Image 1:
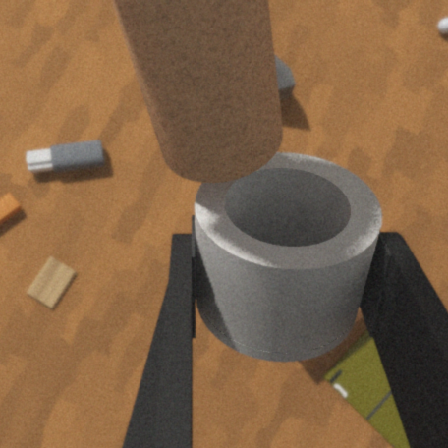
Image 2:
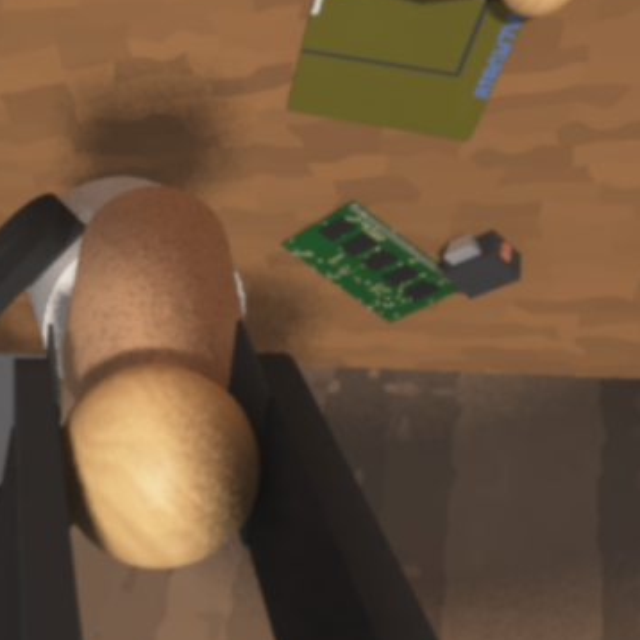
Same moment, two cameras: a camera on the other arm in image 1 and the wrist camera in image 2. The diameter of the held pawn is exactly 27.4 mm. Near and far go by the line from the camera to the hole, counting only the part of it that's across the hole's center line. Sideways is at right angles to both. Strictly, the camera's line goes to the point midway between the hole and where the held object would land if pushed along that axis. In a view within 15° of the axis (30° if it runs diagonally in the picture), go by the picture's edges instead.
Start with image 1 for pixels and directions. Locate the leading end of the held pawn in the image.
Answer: (221, 140)
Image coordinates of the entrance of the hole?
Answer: (286, 204)
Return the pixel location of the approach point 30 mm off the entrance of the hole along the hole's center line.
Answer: (302, 78)
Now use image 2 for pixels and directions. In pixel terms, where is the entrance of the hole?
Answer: (144, 322)
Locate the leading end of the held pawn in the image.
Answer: (153, 257)
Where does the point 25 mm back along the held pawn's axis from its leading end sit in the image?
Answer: (154, 309)
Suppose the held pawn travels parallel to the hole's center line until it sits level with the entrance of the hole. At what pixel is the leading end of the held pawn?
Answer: (142, 238)
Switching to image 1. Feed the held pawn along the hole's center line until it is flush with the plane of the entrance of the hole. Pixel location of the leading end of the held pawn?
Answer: (220, 174)
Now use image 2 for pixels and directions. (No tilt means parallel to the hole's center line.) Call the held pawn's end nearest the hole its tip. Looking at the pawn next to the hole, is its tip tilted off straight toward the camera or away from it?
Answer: Its tip is tilted off away from the camera.
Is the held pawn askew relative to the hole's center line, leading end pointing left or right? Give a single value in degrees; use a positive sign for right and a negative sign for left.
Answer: 10.3
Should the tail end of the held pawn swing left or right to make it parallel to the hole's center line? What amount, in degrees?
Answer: 10.3 degrees right
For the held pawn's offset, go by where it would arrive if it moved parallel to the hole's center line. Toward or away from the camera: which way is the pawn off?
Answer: Toward the camera
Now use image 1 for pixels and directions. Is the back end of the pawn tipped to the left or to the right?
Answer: left
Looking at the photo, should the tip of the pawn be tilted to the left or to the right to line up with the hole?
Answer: To the left.
